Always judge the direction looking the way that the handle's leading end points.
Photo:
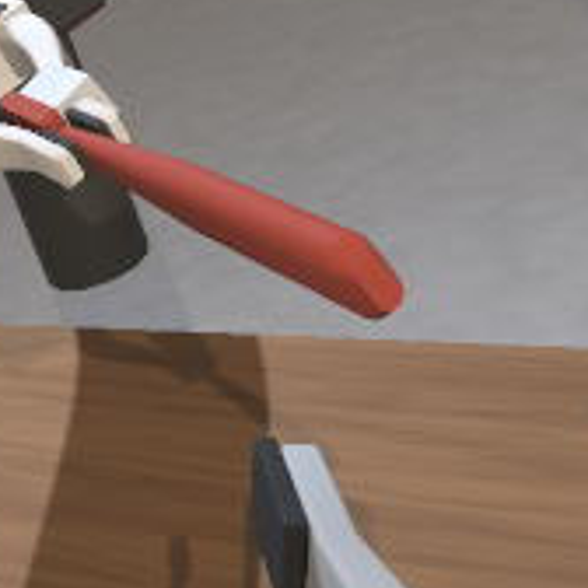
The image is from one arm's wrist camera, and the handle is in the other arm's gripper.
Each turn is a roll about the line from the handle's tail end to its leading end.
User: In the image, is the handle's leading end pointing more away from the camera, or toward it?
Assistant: Toward
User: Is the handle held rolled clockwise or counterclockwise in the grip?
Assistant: Clockwise
